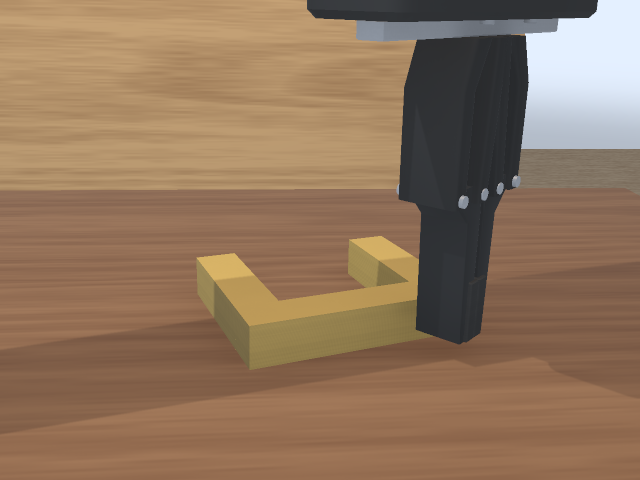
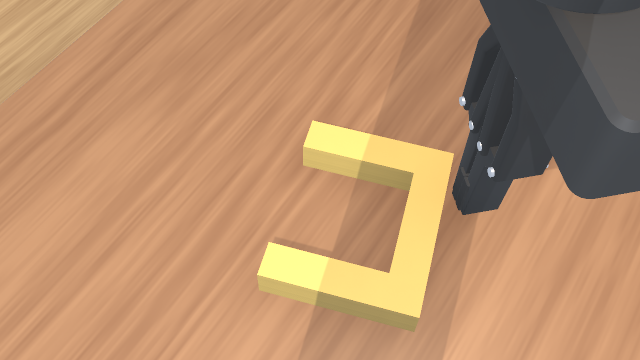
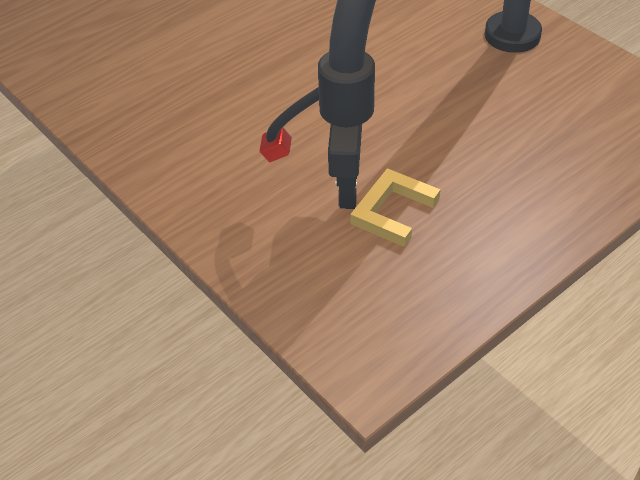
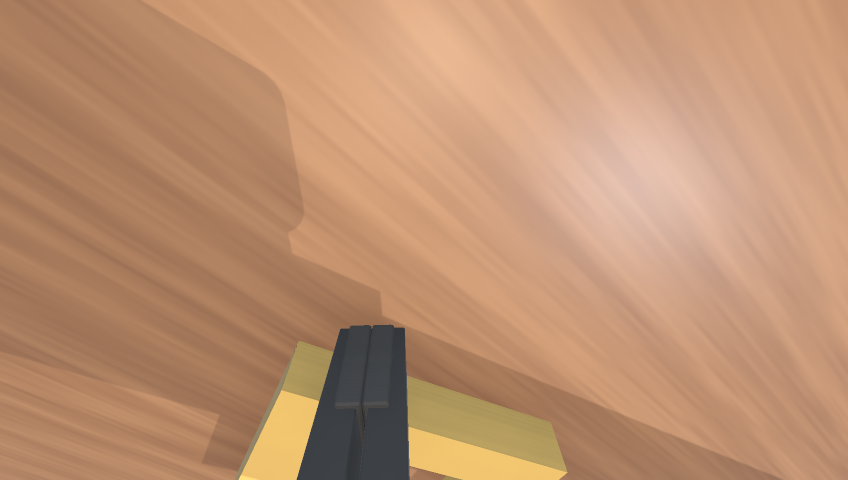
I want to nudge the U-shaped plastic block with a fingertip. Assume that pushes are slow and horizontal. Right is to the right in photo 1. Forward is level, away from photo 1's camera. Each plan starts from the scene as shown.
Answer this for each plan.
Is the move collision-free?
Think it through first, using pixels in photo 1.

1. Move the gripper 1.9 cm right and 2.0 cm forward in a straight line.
Path of the gripper's tip: (448, 329) to (484, 310)
Height above the table: 1.1 cm to 1.1 cm
After 0.9 cm, a finger hits the U-shaped plastic block at (451, 294).
Answer: No

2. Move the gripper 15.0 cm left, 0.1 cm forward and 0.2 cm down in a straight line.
Path of the gripper's tip: (448, 329) to (85, 325)
Height above the table: 1.1 cm to 1.0 cm
After 0.9 cm, a finger hits the U-shaped plastic block at (418, 299).
Answer: No
